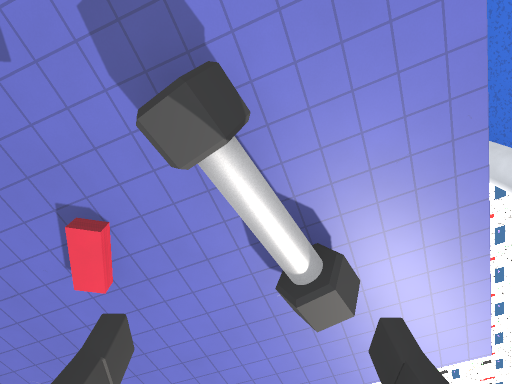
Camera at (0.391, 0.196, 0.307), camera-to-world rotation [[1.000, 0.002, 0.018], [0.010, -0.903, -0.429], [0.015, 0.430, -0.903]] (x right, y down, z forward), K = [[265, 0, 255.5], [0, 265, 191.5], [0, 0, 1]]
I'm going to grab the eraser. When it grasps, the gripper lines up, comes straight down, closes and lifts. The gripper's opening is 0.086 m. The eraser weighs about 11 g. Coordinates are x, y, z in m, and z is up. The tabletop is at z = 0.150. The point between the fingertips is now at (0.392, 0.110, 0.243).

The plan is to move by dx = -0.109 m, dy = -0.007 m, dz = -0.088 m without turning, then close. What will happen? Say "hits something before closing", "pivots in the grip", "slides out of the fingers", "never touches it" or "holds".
holds

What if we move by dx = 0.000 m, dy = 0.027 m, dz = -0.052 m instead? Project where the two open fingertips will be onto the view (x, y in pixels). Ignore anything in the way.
(164, 196) and (340, 200)

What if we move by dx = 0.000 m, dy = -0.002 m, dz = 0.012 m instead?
(116, 371) and (387, 373)
